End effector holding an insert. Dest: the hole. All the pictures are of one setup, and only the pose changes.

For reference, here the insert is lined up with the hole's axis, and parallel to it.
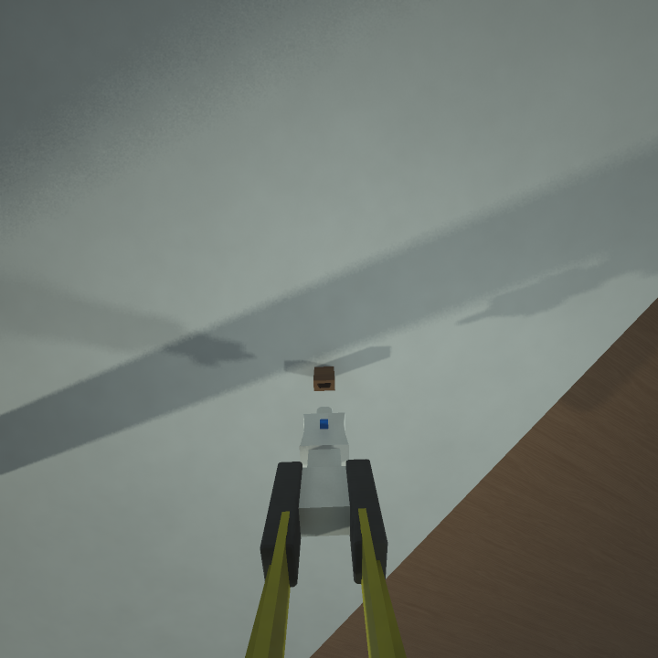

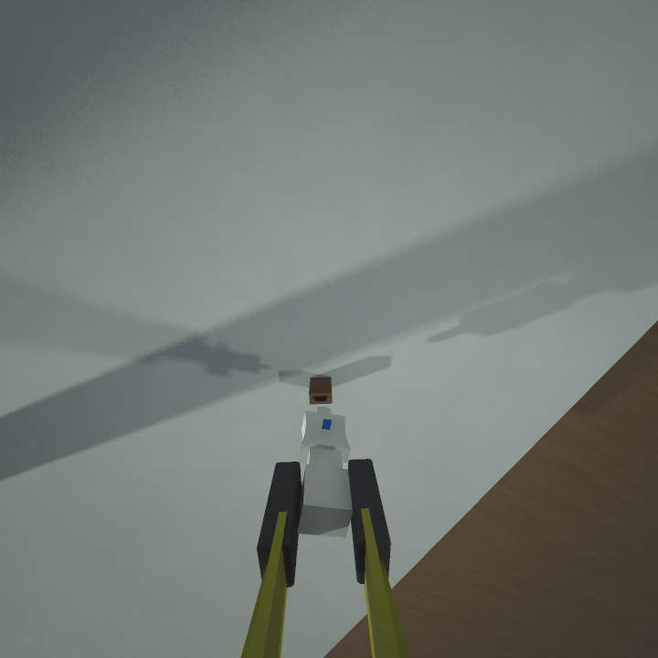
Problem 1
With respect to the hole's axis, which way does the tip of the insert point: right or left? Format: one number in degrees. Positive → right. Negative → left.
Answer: 0

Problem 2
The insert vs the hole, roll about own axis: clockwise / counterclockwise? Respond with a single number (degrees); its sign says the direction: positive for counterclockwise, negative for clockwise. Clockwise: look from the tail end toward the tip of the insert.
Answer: -12

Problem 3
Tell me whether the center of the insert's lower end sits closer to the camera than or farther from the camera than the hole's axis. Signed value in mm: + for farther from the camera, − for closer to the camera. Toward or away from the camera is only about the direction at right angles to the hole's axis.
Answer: -3

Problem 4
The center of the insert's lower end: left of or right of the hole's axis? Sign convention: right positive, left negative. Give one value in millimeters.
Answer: +2
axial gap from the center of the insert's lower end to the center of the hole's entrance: 15 mm

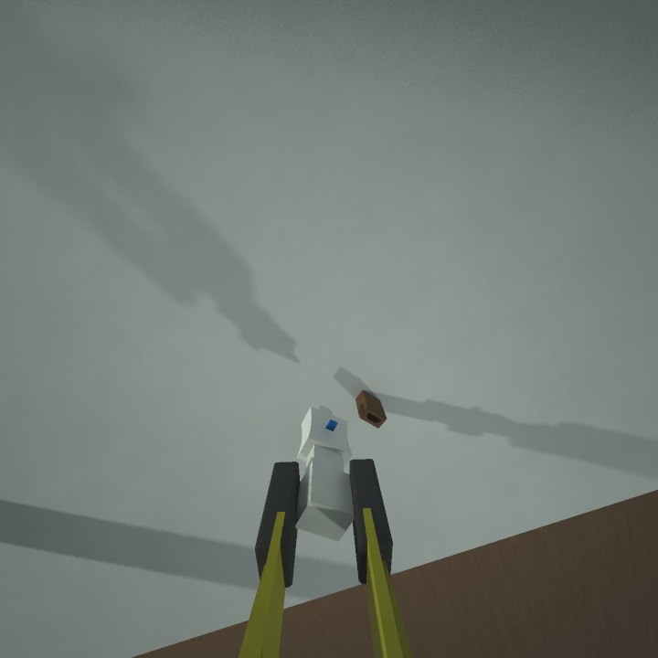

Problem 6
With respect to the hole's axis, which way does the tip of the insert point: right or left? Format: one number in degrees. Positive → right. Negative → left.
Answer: 0

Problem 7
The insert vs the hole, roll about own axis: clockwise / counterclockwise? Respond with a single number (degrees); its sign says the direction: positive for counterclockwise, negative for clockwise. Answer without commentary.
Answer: +8

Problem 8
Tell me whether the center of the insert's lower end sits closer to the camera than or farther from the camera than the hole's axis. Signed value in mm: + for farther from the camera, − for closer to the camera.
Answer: -14

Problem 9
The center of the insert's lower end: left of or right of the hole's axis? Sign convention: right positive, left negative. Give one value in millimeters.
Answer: -29
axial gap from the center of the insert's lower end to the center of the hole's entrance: 2 mm

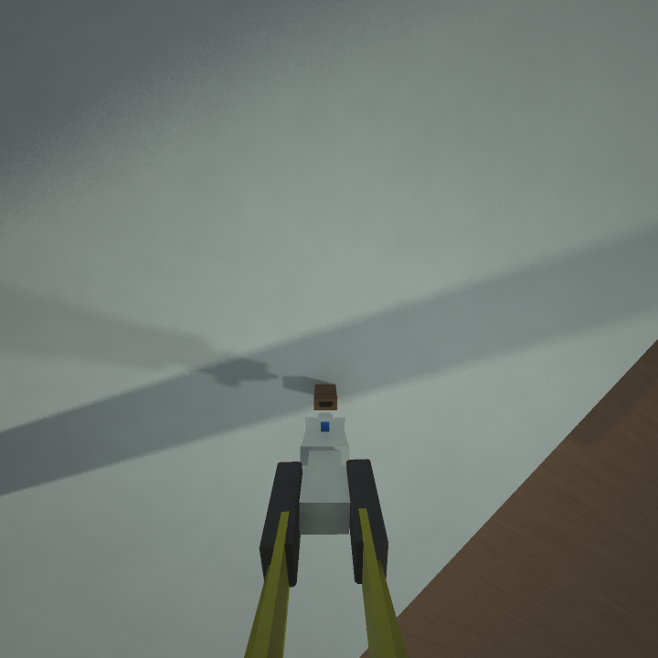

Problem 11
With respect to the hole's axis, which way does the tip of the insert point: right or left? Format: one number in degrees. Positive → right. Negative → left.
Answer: 0

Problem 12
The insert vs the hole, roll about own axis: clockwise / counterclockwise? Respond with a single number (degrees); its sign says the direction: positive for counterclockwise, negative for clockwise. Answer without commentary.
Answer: 0

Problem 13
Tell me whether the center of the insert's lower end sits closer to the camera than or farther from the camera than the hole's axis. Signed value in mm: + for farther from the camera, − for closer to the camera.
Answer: 0

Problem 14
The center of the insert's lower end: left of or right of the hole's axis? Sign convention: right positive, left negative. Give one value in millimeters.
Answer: 0
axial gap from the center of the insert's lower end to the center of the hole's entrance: 11 mm

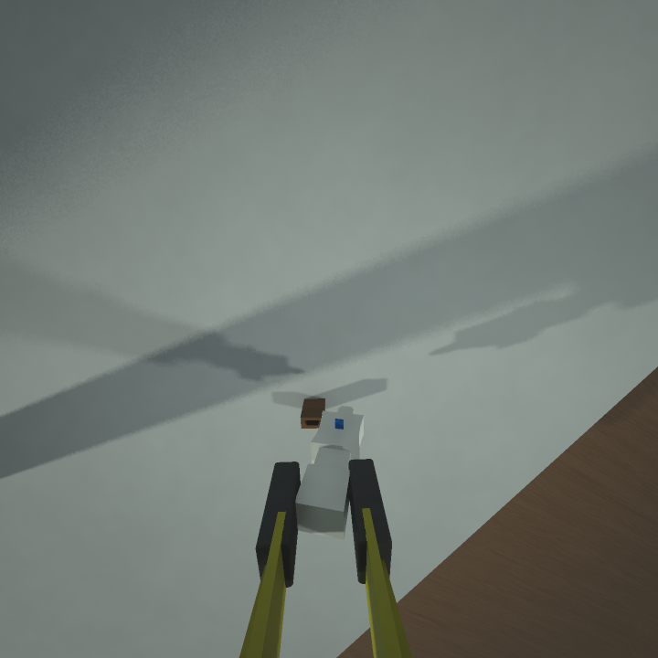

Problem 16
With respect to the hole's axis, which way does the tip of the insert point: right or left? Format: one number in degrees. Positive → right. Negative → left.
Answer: +10

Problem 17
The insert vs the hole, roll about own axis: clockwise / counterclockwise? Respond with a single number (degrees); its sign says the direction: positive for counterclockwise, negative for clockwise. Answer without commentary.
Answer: 0

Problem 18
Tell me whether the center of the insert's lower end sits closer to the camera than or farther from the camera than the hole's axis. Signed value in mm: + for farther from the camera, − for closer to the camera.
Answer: -18

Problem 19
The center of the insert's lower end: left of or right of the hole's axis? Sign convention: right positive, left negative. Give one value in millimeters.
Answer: +21
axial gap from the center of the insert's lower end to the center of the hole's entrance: 7 mm

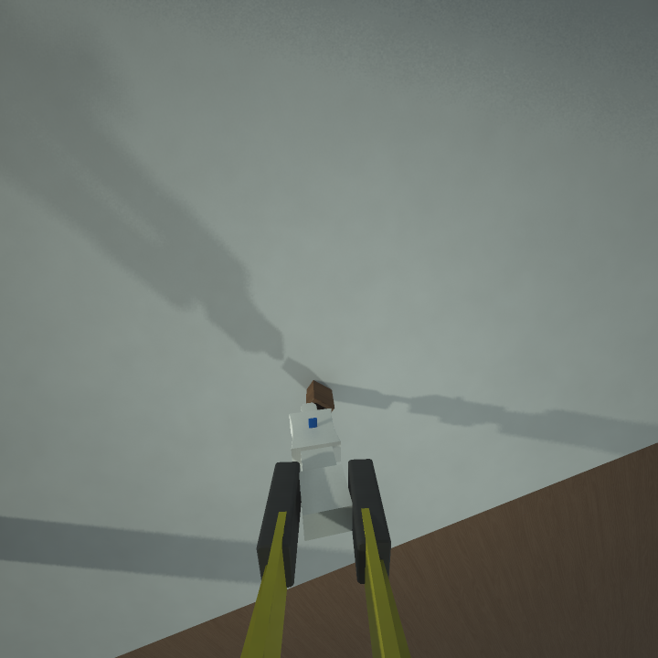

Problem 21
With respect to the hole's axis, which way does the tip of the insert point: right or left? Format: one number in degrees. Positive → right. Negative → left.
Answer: -6

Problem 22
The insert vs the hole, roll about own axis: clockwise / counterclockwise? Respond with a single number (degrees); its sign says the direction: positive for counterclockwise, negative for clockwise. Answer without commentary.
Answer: +34

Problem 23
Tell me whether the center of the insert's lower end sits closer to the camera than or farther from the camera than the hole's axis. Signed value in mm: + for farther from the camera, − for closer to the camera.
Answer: -5

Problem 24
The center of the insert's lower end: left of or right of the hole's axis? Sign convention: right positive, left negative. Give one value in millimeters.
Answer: -7
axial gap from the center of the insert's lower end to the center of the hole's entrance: 2 mm

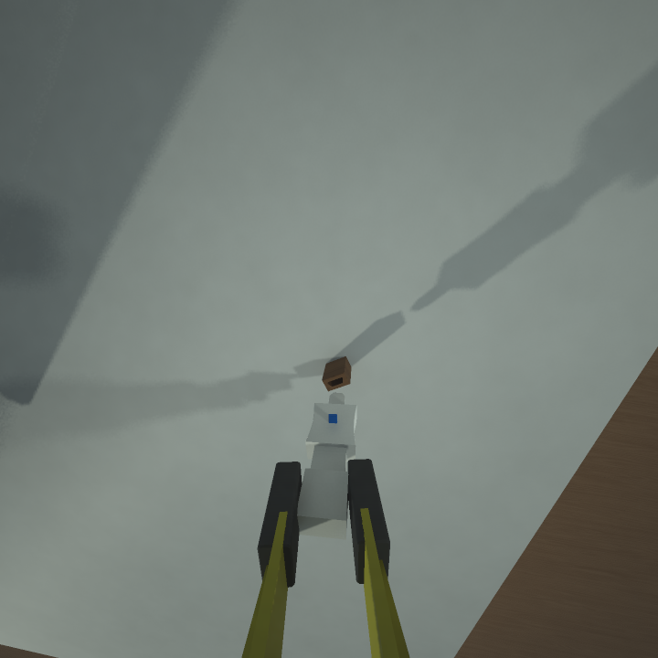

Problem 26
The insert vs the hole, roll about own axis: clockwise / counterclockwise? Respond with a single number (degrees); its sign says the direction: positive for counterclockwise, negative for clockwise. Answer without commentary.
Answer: -24

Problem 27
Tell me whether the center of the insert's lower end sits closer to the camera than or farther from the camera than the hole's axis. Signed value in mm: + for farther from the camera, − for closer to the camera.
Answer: +3

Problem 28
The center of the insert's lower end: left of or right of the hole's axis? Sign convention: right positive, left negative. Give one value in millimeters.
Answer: +2
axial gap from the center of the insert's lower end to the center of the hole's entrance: 7 mm

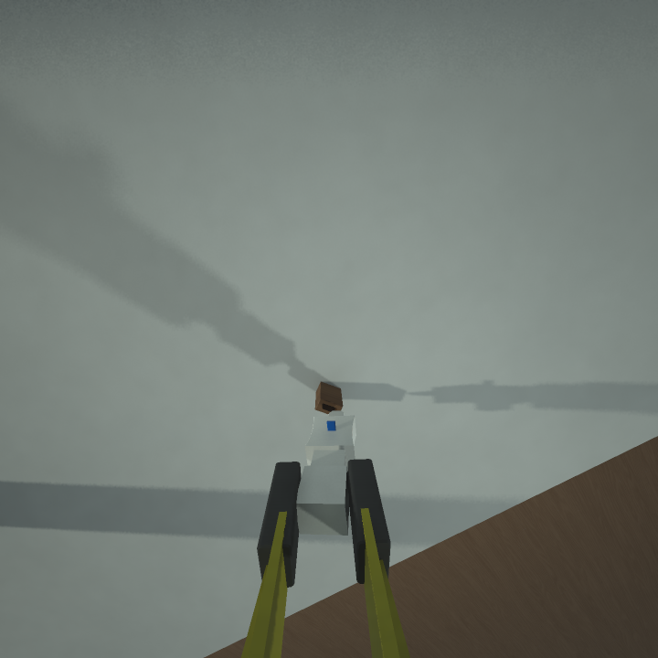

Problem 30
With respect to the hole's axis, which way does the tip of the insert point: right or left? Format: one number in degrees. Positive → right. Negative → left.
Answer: +7

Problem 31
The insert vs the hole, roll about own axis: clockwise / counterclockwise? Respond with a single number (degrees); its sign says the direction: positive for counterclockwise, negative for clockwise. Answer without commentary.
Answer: +28

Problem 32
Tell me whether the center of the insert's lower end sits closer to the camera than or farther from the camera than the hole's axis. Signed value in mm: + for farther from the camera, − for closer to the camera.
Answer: +1

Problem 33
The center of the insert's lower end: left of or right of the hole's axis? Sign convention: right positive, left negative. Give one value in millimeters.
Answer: +5
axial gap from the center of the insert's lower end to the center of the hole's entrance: 3 mm
